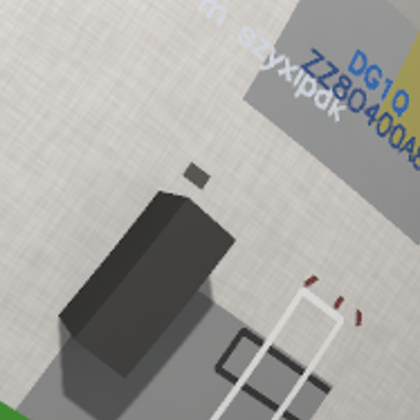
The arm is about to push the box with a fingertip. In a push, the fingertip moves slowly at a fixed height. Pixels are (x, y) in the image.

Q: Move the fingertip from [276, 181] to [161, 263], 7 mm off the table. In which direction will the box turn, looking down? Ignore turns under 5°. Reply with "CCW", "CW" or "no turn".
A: no turn
